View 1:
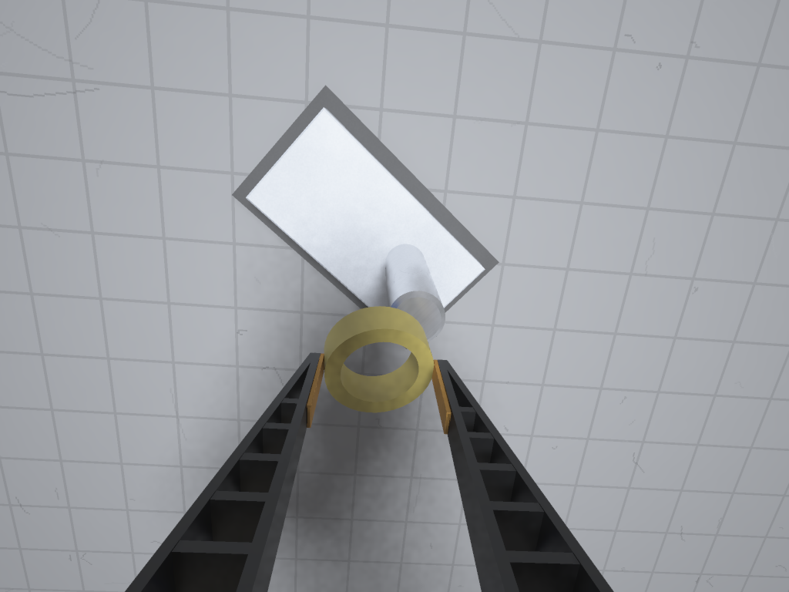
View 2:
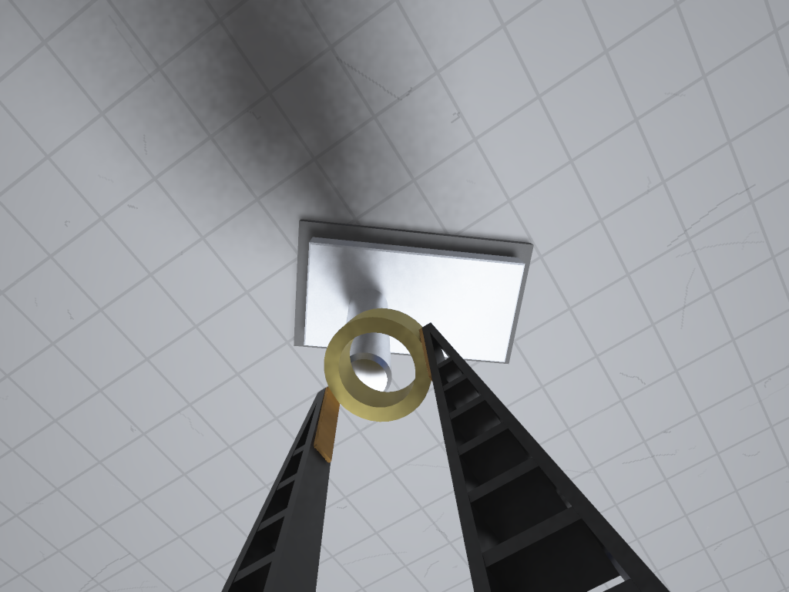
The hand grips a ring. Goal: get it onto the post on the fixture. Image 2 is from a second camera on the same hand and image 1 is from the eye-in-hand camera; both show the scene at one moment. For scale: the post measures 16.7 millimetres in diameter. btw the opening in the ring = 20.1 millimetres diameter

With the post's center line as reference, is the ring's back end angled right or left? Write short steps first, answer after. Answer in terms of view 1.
Leading end at (375, 348)
10 mm back along its center line: (380, 373)
If it were straight, that would be at (375, 365)
The difference has a component of 3.3 px right
At about 3.95 px/mm, that's 3.3 / 3.95 = 0.8 mm
Its back end leans asin(0.8 / 10) = 5° that way, so its leading end points left
So: Right

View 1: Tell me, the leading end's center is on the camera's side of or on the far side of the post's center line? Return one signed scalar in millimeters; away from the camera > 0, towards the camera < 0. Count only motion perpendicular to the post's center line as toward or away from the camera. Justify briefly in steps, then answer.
View 1: leading end at (375, 348), post at (417, 319)
View 2: leading end at (384, 357), post at (364, 379)
Let g be the gap along the axis, d the offset away from view 1's camera, and s the offset to the right in view 1
s ≈ -12.2 mm
In view 1 it looks 5.3 mm out along the axis: 0.38 g + 0.92 d + 0.11 s = 5.3
In view 2 it looks -6.3 mm out along the axis: 0.49 g - 0.59 d + 0.64 s = -6.3
Solving: g = 7.9 mm, d = 4.0 mm
So: +4.0

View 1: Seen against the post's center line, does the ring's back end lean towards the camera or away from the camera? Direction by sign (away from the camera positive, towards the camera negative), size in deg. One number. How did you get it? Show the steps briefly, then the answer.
If it were straight, the ring would be seen about 25° from end-on
It's seen about 39° from end-on
Its back end leans 39 - 25 = 14° away from the camera, so its leading end points towards the camera
So: +14
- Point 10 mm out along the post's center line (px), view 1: (420, 333)
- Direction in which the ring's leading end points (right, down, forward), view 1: [-0.14, -0.53, 0.84]
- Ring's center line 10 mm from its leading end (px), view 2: (376, 370)
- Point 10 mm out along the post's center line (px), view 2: (362, 397)
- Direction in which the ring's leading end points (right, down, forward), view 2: [0.20, -0.20, 0.96]
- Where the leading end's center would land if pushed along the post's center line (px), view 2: (384, 345)
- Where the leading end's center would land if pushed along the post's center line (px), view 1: (376, 336)

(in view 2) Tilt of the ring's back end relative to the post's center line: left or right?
Left

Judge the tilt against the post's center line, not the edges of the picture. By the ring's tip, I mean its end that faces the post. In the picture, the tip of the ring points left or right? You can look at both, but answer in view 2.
right
